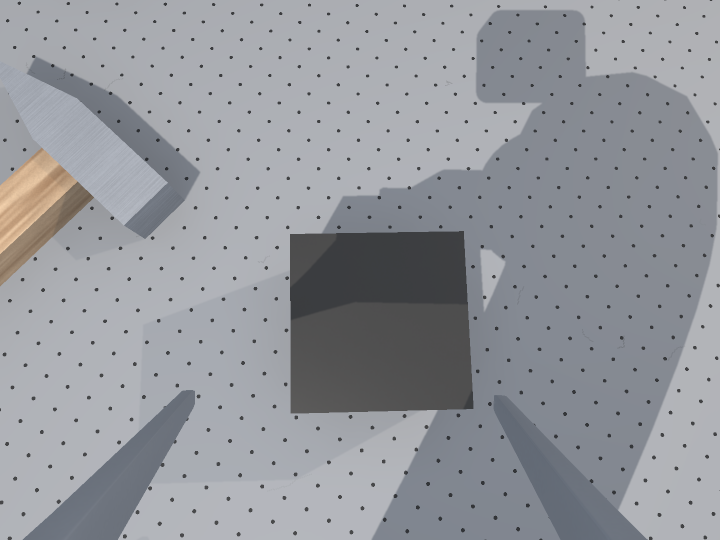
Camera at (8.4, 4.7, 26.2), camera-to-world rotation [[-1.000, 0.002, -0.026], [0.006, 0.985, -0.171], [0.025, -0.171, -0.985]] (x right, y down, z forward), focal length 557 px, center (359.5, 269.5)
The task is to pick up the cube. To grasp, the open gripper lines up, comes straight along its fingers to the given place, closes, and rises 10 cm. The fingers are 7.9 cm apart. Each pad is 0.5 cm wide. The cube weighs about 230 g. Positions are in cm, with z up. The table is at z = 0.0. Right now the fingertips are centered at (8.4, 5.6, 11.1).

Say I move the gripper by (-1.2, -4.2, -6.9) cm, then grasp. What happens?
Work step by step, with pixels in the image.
Open fingertips: (276, 279) and (473, 283)
Their height above the table: 4.2 cm
Way in: clear.
The fingers overlap it by 2.4 cm from their tips.
Width at the pads: 6.3 cm
Once gripped, the pads press on it head-on.
Weight: about 230 g
Center of mass: (375, 325)
The pads can hold that.
Answer: It's held firmly, and lifts cleanly.

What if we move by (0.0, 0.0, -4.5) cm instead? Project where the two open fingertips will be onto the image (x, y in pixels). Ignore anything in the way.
(229, 390) and (459, 393)

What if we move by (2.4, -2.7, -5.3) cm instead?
(170, 315) and (387, 319)

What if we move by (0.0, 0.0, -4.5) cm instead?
(230, 390) and (459, 393)

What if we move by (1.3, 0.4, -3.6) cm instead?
(184, 404) and (426, 408)

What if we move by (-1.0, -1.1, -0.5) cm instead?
(237, 353) and (522, 358)

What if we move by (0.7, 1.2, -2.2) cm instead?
(187, 435) and (452, 439)

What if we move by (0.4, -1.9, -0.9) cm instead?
(192, 328) and (468, 333)
